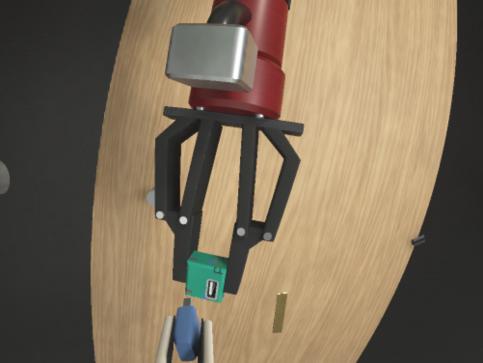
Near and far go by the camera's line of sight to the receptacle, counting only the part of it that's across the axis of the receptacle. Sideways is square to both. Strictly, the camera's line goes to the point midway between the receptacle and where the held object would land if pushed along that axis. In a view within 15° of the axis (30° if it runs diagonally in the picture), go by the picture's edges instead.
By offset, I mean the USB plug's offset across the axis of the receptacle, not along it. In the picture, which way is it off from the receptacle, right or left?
left

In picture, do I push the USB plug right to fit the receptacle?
Yes

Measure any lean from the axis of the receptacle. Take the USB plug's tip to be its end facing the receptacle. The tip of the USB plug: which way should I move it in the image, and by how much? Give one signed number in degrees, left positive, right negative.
-12°

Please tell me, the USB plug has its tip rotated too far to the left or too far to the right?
Too far to the left.

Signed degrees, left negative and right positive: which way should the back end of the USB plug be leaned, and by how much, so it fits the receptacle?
-12°

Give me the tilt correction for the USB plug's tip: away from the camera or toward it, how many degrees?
Toward the camera, 11°

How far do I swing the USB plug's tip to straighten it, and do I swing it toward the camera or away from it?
11°, toward the camera

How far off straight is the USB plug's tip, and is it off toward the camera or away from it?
11°, away from the camera

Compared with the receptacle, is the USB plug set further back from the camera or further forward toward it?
Further back

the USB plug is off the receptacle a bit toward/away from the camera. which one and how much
away, 8.3 mm

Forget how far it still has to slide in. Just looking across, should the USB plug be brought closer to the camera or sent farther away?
closer

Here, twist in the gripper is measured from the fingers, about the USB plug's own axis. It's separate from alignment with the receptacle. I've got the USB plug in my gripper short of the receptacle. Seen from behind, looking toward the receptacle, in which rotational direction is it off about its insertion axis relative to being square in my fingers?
Counter-clockwise

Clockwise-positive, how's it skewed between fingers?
-18°

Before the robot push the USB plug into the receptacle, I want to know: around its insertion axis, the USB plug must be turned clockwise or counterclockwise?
Clockwise
